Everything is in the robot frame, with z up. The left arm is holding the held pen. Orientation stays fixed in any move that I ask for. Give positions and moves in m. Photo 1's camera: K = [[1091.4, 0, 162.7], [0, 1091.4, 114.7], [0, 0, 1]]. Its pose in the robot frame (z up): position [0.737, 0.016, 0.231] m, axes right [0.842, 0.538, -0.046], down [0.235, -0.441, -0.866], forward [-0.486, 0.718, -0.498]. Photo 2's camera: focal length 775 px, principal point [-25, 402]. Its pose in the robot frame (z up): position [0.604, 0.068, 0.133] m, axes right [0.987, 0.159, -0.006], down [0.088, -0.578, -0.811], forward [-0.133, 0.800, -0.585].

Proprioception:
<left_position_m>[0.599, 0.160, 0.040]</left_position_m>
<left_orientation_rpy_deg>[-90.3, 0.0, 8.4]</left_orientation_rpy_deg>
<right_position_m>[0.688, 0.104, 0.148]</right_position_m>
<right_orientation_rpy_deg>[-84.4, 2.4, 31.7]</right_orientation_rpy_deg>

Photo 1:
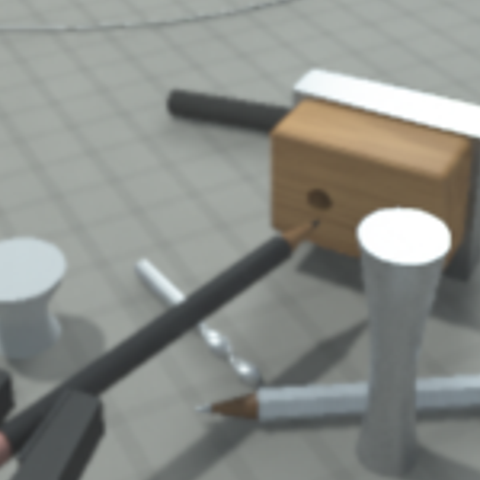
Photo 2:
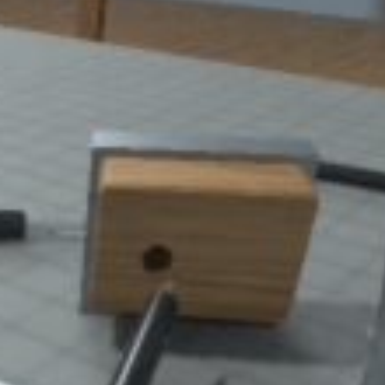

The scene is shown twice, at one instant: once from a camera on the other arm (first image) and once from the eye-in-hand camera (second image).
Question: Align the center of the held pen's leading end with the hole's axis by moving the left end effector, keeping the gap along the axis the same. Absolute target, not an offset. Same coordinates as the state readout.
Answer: [0.594, 0.160, 0.040]
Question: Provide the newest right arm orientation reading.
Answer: [-84.4, 2.4, 31.7]
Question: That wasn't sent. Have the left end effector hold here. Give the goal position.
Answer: [0.599, 0.160, 0.040]
